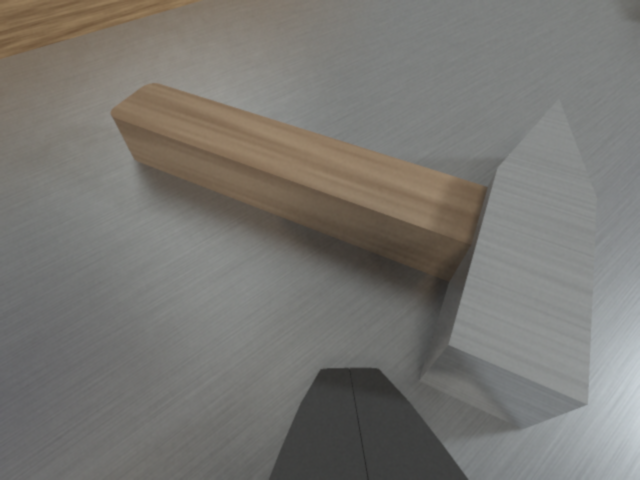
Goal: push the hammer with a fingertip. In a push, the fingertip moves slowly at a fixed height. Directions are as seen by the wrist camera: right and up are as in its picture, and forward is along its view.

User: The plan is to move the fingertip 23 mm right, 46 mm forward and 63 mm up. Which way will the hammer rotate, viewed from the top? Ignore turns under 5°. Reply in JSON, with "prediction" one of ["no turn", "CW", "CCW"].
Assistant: {"prediction": "CW"}
